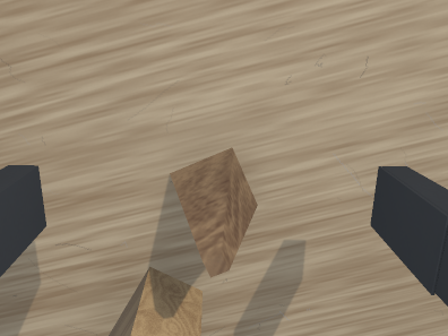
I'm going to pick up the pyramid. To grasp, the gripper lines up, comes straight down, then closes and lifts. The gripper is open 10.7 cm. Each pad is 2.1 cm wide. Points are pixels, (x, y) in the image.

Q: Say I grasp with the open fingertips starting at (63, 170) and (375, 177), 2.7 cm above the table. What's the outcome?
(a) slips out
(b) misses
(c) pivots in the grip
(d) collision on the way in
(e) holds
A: a
